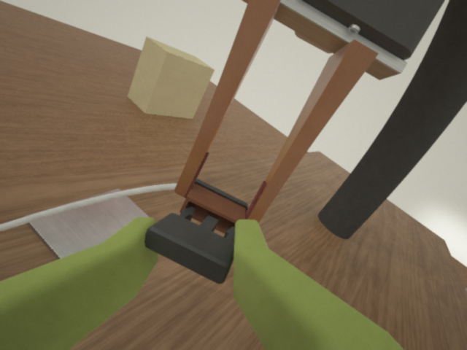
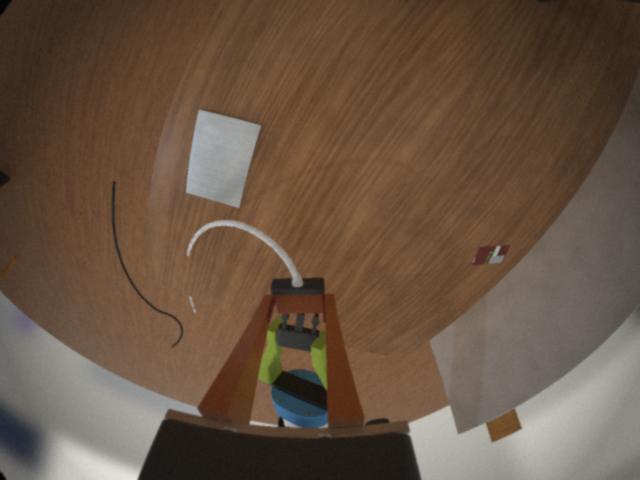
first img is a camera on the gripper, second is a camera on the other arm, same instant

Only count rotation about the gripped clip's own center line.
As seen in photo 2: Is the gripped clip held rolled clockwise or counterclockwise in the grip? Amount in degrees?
22° counterclockwise
